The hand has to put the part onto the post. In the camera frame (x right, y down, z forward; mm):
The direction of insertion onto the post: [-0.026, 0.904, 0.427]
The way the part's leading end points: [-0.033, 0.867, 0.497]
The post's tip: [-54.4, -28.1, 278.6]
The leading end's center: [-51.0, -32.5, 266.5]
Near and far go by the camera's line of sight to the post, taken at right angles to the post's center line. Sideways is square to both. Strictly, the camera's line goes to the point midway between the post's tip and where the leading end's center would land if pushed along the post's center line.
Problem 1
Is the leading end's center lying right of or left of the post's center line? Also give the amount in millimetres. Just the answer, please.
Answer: right, 1.3 mm
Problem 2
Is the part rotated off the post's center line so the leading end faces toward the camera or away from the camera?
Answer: away
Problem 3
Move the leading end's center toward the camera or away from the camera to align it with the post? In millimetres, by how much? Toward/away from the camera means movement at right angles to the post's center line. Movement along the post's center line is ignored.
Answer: away, 9.5 mm
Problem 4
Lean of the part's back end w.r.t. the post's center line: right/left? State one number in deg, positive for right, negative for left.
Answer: -0.5
